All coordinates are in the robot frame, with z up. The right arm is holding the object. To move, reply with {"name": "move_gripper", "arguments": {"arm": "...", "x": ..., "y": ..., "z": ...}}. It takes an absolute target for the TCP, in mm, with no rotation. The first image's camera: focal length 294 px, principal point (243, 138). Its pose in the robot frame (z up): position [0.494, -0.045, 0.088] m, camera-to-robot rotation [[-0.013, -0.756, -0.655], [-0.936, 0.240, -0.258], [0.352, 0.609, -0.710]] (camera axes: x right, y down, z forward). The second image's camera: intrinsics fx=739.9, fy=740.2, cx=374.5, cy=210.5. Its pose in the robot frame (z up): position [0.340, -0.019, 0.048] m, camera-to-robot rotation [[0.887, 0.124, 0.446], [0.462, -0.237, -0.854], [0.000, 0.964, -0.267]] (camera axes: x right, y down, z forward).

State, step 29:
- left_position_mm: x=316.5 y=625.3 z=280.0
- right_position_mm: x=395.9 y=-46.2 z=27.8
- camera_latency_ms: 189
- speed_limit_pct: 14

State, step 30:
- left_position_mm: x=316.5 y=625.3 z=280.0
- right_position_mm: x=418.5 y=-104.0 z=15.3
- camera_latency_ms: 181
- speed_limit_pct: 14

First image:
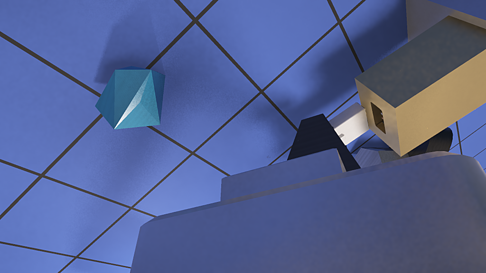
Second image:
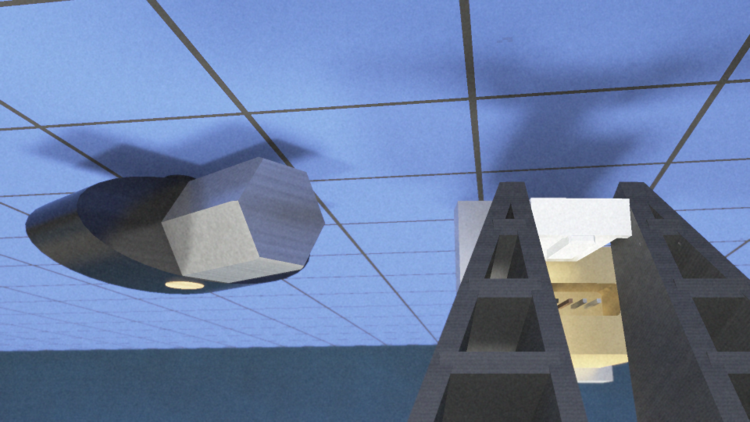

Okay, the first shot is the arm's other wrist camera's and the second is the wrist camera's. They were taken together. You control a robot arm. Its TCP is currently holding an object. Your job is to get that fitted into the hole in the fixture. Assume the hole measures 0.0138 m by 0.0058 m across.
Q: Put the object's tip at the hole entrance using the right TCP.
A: {"name": "move_gripper", "arguments": {"arm": "right", "x": 424.4, "y": -101.4, "z": 24.5}}
